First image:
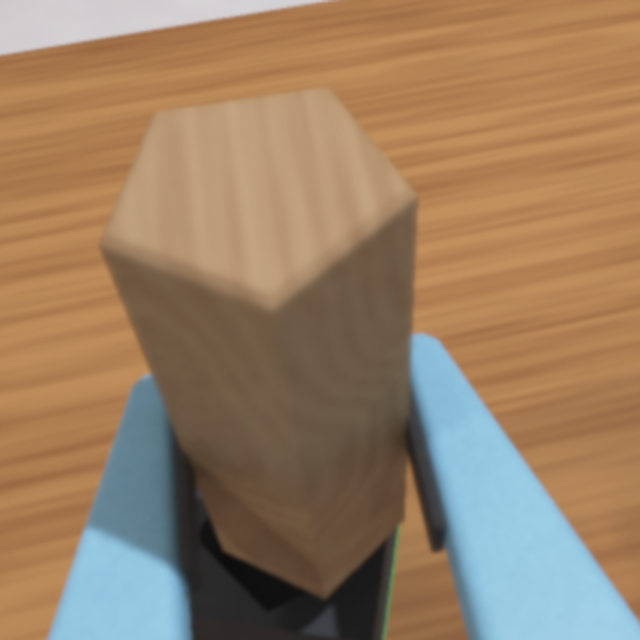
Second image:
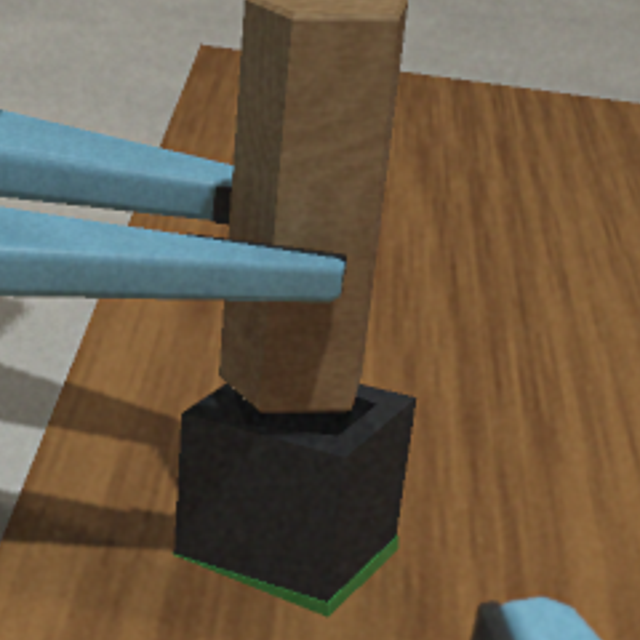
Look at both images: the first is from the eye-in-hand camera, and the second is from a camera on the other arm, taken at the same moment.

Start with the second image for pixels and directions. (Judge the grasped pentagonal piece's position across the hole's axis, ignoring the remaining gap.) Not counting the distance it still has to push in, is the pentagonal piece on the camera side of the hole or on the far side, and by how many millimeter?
On the camera side, 3.8 mm.
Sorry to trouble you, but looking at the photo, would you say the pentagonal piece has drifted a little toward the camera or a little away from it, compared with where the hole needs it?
toward
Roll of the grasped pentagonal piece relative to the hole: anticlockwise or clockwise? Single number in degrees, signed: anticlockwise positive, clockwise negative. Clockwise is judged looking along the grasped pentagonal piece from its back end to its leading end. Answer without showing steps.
18.3
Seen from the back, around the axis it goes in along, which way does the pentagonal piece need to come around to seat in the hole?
Clockwise
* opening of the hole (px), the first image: [286, 522]
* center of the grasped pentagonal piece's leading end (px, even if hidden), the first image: [310, 510]
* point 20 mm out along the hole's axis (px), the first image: [270, 456]
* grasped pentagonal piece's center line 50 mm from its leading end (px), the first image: [270, 276]
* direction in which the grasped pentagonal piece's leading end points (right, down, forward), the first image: [0.06, 0.55, 0.83]
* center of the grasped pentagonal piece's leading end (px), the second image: [294, 388]
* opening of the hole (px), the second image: [300, 405]
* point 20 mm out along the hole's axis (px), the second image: [311, 294]
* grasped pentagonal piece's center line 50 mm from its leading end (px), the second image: [324, 84]
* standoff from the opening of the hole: 4.7 mm
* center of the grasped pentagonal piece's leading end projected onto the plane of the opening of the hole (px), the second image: [291, 413]
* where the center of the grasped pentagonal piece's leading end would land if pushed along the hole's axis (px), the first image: [313, 524]
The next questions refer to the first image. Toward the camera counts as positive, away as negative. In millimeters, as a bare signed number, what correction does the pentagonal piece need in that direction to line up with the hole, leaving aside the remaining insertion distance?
-1.2
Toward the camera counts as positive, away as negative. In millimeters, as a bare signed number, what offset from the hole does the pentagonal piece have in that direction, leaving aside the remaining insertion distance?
1.2
